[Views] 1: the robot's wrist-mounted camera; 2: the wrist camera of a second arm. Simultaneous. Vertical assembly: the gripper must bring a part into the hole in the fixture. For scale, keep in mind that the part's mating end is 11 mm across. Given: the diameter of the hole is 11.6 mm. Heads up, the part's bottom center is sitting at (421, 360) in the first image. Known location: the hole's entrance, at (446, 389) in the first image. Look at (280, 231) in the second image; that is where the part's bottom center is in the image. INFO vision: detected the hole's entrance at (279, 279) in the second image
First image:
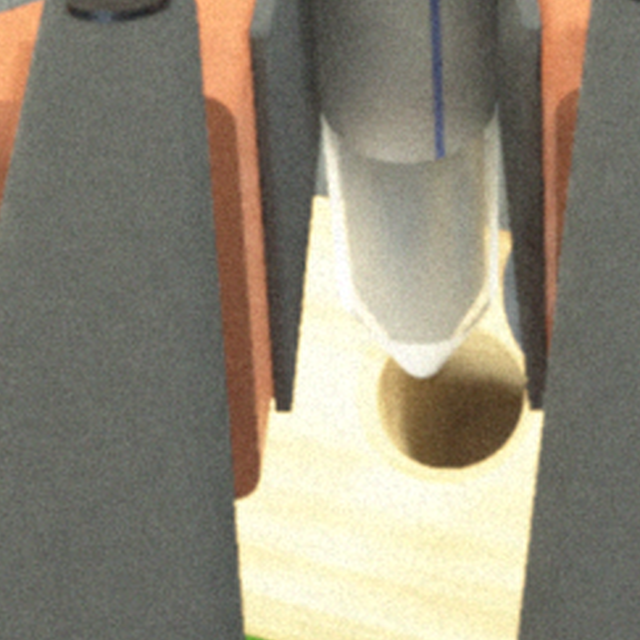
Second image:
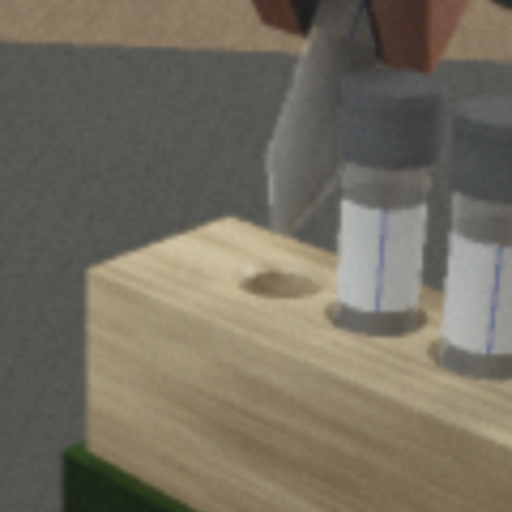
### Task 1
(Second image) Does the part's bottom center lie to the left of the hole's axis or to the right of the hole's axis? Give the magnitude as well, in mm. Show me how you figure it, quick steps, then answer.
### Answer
Bottom at (280, 231), hole at (279, 279)
Gap along the axis ≈ 7.4 mm
Pushed straight in, it lands at (278, 278)
Its miss has a component of 1.7 px to the left
Scale that way ≈ 6.89 px/mm
Offset = 1.7 / 6.89 = 0.2 mm
So: 0.2 mm left
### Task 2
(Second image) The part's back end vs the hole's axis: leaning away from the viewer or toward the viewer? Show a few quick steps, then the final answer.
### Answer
If it were straight, the part would be seen about 69° from end-on
It's seen about 80° from end-on
Its back end leans 80 - 69 = 11° away from the viewer, so its bottom points toward the viewer
So: Away
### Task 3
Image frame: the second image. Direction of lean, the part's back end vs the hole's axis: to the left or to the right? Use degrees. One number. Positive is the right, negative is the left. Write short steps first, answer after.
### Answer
Bottom at (280, 231)
30 mm back along its center line: (351, 32)
If it were straight, that would be at (290, 27)
The difference has a component of 62.2 px to the right
At about 7.32 px/mm, that's 62.2 / 7.32 = 8.5 mm
Its back end leans asin(8.5 / 30) = 16° that way, so its bottom points to the left
So: 16
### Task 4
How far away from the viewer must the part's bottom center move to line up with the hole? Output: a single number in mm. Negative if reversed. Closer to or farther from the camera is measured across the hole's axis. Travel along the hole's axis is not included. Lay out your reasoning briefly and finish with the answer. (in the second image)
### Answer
The second image: bottom at (280, 231), hole at (279, 279)
The first image: bottom at (421, 360), hole at (446, 389)
Let g be the gap along the axis, d the offset away from the second image's camera, and s the offset to the right in the second image
s ≈ -0.2 mm
In the second image it looks 6.8 mm out along the axis: 0.92 g + 0.4 d = 6.8
In the first image it looks 2.7 mm out along the axis: 0.34 g + 0.93 d - 0.15 s = 2.7
Solving: g = 7.3 mm, d = 0.2 mm
So: -0.2
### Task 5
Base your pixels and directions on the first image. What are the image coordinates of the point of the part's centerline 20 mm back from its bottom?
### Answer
(413, 187)
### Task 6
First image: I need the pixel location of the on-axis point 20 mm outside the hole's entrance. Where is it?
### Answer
(385, 304)
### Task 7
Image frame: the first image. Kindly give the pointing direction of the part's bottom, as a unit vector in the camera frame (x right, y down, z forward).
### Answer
[0.11, 0.72, 0.69]
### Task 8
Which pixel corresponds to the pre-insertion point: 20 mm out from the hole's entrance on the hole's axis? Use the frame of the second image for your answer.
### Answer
(286, 149)
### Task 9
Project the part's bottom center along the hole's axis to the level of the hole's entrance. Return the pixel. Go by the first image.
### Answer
(442, 389)
